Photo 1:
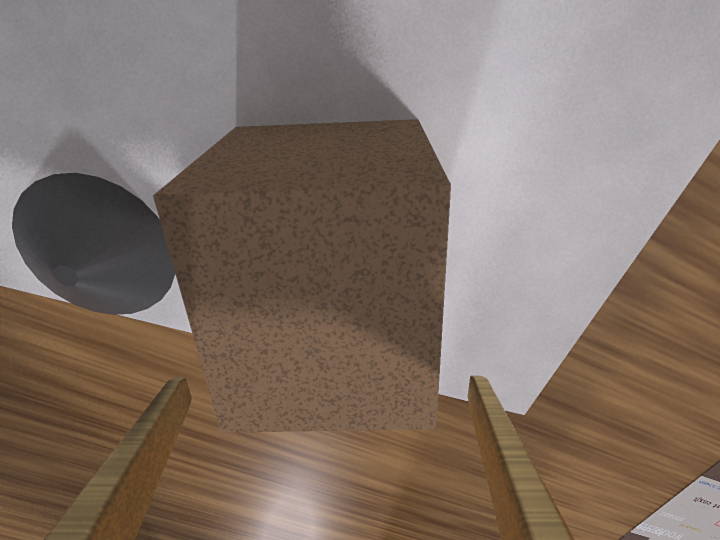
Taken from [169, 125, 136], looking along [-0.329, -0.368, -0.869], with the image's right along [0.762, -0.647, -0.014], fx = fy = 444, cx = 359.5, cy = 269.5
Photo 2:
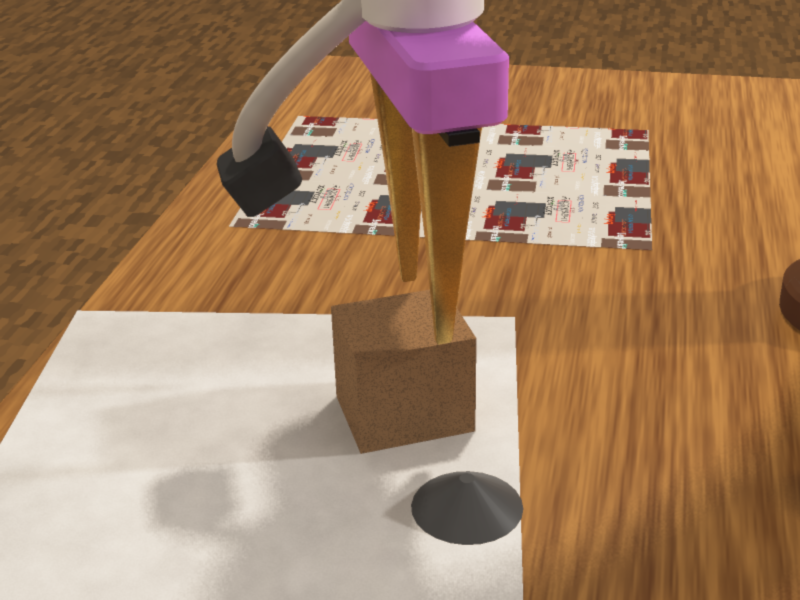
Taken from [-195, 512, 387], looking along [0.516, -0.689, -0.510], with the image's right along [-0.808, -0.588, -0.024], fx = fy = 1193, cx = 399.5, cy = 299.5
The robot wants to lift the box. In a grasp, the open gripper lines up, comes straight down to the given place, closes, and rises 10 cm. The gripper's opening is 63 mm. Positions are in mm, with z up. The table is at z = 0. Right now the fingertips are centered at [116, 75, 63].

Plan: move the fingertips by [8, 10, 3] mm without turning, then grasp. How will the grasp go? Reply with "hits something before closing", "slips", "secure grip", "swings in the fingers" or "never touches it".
never touches it

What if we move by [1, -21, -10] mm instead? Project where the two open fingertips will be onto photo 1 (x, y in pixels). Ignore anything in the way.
[269, 404] and [511, 403]

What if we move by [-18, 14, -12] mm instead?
[114, 356] and [364, 354]

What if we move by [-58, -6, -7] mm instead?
[86, 479] and [304, 478]

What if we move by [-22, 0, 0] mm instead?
[131, 431] and [391, 430]

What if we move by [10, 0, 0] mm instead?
[217, 367] and [505, 364]

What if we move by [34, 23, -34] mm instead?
[251, 172] and [507, 167]
